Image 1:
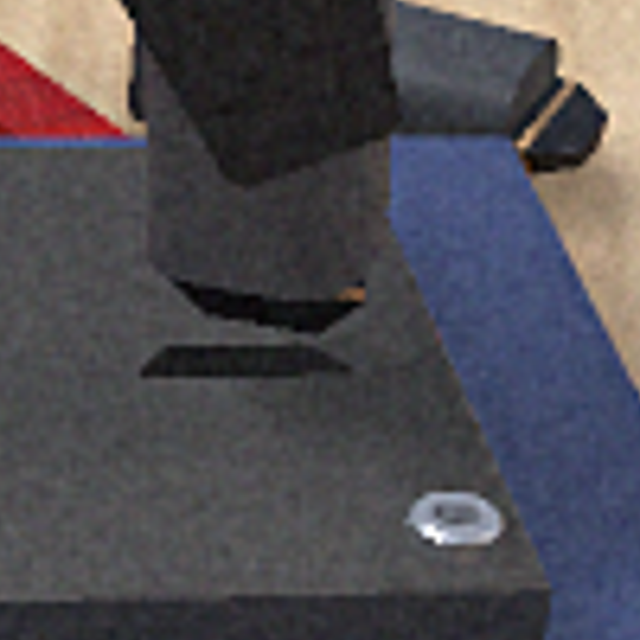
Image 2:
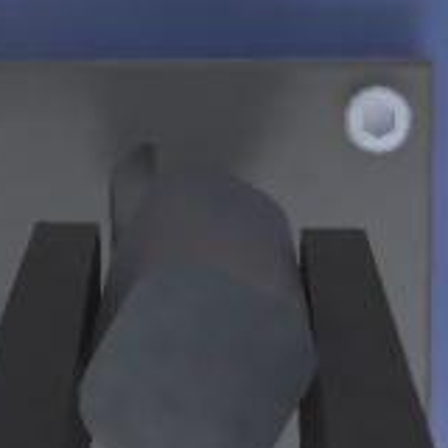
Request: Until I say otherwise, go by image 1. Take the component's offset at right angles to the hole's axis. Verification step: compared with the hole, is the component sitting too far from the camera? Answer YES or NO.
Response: NO
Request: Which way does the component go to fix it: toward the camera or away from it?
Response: Away from the camera, 6.6 mm.
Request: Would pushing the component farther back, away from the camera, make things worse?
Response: No
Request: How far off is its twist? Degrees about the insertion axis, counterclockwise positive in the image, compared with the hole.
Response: -29
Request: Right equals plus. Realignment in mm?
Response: -1.3 mm
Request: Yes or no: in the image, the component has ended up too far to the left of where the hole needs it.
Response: No
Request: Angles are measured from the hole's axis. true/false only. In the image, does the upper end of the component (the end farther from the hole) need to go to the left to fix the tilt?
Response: false
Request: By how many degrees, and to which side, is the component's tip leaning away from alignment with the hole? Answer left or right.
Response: 5 degrees, right
